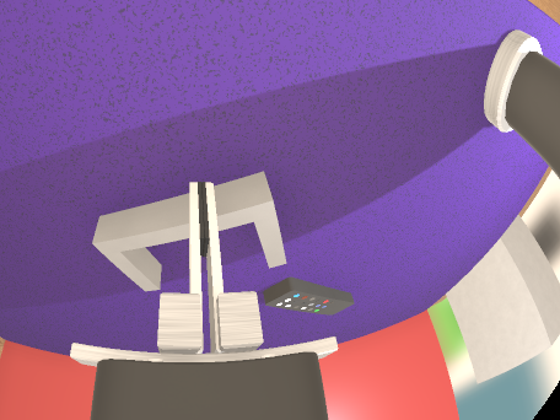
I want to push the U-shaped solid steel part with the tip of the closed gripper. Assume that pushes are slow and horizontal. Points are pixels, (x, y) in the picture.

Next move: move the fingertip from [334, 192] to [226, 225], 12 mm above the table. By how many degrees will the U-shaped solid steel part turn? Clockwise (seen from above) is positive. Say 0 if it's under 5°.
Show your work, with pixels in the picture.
In the picture, it goes mostly left.
The center of mass is at [189, 235].
The push's line passes through the center of mass.
Pushing left, through the center of mass, slides it with almost no turn.
Answer: 0
